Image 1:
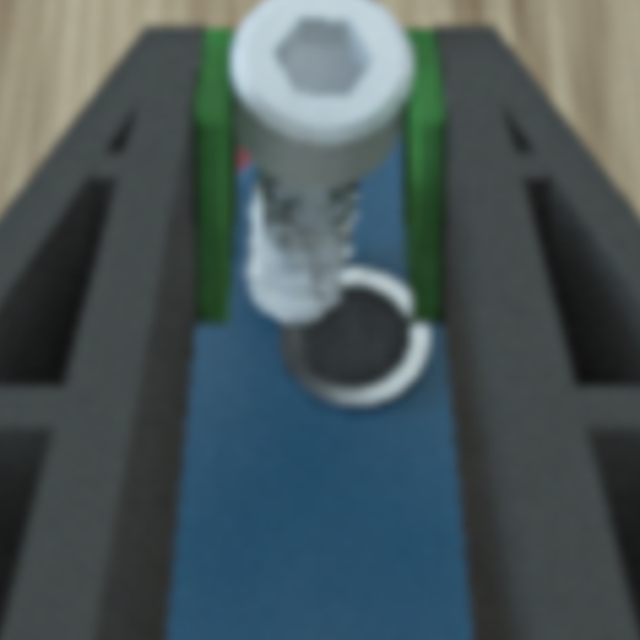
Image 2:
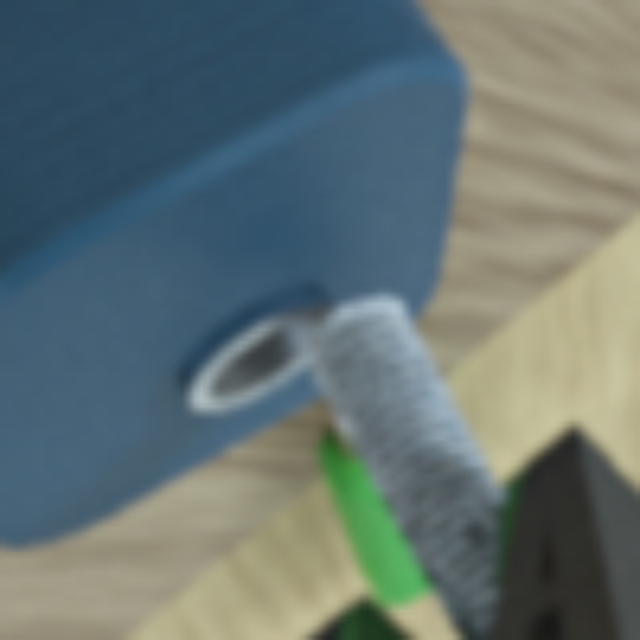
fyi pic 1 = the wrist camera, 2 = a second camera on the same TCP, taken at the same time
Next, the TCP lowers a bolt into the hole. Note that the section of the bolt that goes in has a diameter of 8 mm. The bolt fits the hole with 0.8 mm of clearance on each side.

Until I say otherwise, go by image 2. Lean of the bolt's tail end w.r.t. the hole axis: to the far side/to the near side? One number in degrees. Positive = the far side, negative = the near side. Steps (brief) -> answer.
If it were straight, the bolt would be seen about 72° from end-on
It's seen about 67° from end-on
Its tail end leans 72 - 67 = 5° to the near side, so its tip points to the far side
Answer: -5
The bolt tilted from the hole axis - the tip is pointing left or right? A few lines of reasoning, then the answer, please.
Tip at (350, 328)
20 mm back along its center line: (481, 567)
If it were straight, that would be at (508, 557)
The difference has a component of 28.1 px left
At about 14.64 px/mm, that's 28.1 / 14.64 = 1.9 mm
Its tail end leans asin(1.9 / 20) = 5° that way, so its tip points right
Answer: Right
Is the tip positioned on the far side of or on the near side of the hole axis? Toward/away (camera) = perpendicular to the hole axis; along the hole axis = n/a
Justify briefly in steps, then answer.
Image 2: tip at (350, 328), hole at (266, 358)
Image 1: tip at (295, 277), hole at (353, 335)
Let g be the gap along the axis, d the offset away from image 2's camera, and s the offset to the right in image 2
s ≈ 6.0 mm
In image 2 it looks 1.5 mm out along the axis: 0.95 g + 0.32 d - 0.01 s = 1.5
In image 1 it looks 4.4 mm out along the axis: 0.49 g + 0.83 d + 0.26 s = 4.4
Solving: g = 0.6 mm, d = 3.1 mm
Answer: Far side
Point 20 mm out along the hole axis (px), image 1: (356, 198)
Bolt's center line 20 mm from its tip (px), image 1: (309, 164)
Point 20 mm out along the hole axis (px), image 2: (424, 592)
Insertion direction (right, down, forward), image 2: [-0.56, -0.80, 0.21]
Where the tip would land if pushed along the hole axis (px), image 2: (346, 321)
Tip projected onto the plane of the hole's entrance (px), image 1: (295, 281)
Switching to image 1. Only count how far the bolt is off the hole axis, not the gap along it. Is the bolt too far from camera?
Yes
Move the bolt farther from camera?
No
